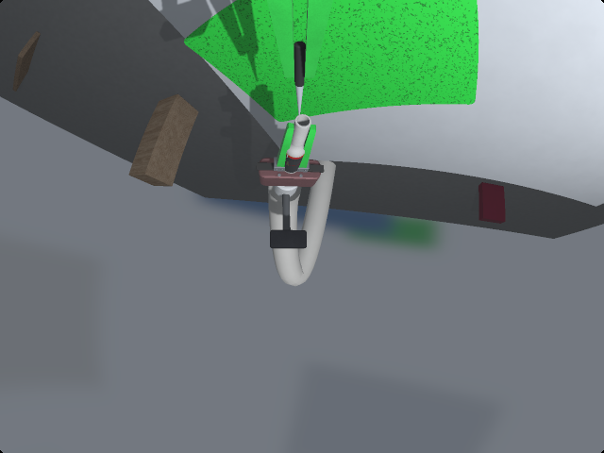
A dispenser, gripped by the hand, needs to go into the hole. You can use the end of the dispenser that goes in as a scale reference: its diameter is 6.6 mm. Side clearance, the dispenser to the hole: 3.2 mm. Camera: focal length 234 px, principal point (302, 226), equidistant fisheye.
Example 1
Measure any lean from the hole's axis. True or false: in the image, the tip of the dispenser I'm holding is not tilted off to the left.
True
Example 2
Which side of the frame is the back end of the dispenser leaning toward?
Left
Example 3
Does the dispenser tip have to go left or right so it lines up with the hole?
Right
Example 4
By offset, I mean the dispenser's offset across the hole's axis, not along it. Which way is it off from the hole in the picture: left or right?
Left
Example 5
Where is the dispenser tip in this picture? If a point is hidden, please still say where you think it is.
(299, 114)
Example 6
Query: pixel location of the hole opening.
(303, 120)
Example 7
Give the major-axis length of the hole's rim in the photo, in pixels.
13 px
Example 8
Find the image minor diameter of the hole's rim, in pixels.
10 px
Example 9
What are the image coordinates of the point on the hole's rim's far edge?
(304, 115)
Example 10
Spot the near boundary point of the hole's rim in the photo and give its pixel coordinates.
(302, 125)
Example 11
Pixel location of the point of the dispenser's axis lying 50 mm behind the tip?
(299, 81)
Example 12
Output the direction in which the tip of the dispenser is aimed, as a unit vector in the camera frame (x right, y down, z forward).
[-0.01, 0.11, 0.99]
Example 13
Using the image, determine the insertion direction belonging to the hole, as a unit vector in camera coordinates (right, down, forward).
[-0.14, 0.10, 0.98]
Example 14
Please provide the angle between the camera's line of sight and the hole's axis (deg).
32.8°
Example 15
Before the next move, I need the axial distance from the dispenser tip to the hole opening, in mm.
11.9 mm
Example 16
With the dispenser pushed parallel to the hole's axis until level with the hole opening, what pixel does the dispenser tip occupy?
(297, 120)
